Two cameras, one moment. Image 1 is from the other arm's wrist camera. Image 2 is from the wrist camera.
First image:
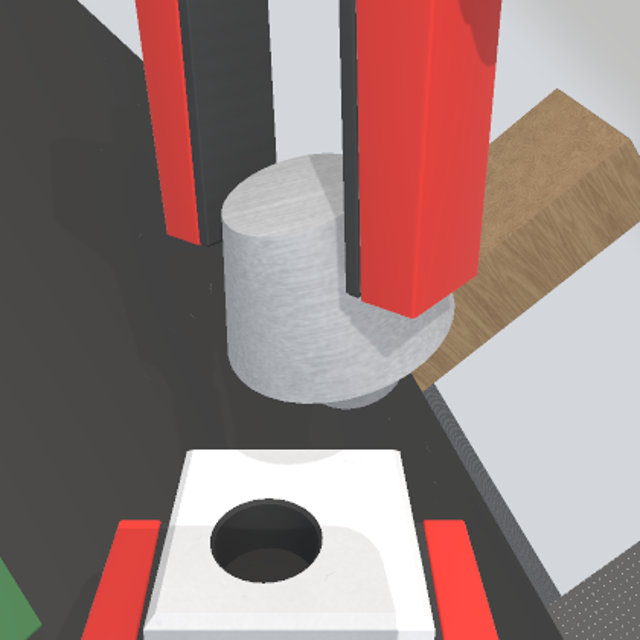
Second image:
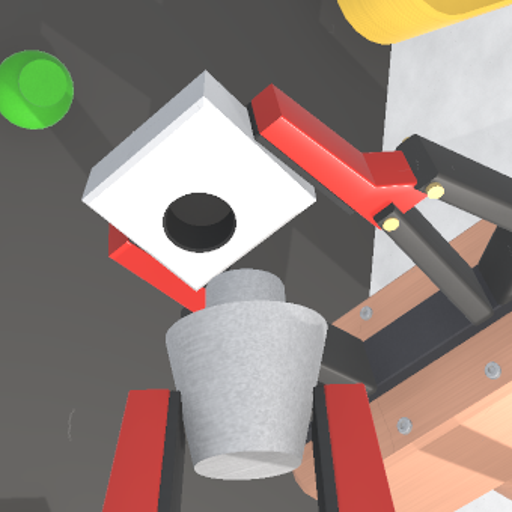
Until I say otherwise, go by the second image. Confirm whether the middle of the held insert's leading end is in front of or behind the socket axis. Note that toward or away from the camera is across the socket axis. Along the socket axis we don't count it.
In front
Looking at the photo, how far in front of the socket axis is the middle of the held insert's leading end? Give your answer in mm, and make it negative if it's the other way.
9.0
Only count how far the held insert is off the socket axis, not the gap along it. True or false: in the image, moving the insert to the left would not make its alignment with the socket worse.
True
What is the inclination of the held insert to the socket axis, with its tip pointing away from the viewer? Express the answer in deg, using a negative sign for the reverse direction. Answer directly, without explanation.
-23
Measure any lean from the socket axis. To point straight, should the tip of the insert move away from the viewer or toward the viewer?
away
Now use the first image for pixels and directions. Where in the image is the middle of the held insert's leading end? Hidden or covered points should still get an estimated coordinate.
[354, 366]
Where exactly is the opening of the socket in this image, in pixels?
[266, 537]
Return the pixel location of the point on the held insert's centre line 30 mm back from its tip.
[302, 212]
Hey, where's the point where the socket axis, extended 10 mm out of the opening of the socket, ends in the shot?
[265, 487]
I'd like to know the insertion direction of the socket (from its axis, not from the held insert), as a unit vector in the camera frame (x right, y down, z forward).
[0.00, 0.96, 0.28]
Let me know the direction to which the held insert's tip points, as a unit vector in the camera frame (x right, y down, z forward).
[0.26, 0.81, 0.53]
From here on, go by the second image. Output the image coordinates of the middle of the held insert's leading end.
[245, 286]
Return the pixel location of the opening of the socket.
[199, 223]
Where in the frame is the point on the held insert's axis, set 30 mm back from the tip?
[247, 445]
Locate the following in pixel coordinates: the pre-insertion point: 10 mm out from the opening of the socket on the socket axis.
[197, 248]
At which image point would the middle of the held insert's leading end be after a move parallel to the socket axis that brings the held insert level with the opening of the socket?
[242, 194]
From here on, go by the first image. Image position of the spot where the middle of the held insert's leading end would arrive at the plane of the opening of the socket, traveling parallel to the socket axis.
[350, 543]
